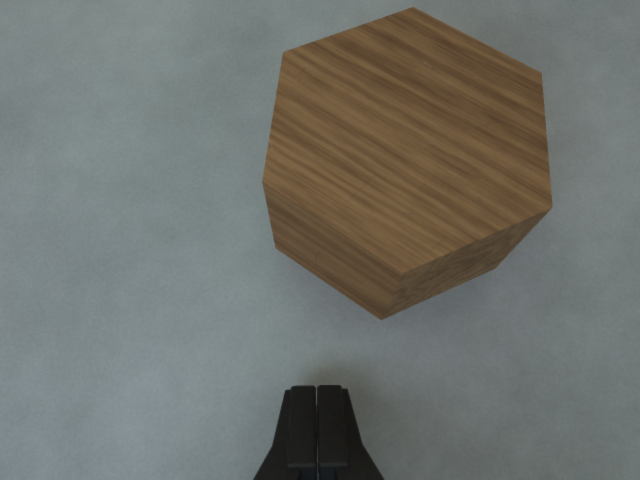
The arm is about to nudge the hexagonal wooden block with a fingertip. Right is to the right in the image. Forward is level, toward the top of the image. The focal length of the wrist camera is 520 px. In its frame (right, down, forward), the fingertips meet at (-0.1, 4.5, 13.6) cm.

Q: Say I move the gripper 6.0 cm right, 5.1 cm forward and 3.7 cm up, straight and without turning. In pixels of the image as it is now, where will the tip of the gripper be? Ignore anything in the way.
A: (570, 171)

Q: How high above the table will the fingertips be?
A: 4.3 cm

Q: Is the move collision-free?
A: No.
